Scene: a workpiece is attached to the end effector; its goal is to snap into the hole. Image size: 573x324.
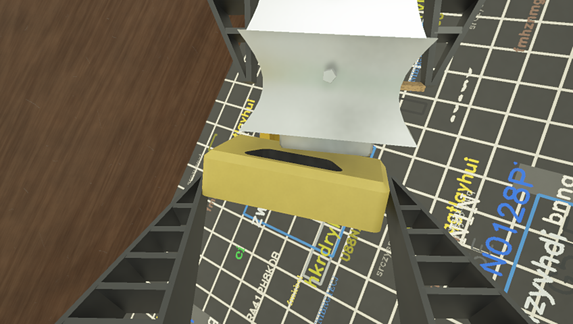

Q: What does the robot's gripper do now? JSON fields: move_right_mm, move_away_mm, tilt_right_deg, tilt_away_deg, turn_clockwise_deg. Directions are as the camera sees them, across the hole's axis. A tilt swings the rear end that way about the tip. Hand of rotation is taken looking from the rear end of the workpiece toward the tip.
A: {"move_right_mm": -9.7, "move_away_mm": 0.7, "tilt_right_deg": 5, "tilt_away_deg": 5, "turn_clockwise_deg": 2}
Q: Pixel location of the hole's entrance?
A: (294, 158)
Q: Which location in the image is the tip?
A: (325, 148)
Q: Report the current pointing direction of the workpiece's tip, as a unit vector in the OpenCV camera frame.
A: [-0.04, 0.93, 0.37]
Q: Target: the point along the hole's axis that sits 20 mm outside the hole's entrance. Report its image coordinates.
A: (302, 99)
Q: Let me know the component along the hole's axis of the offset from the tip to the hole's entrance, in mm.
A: 5.3
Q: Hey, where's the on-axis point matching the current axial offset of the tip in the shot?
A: (296, 143)
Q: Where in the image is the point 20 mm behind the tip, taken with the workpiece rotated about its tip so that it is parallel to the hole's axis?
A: (335, 87)
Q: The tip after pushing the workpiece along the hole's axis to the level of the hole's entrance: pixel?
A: (322, 163)
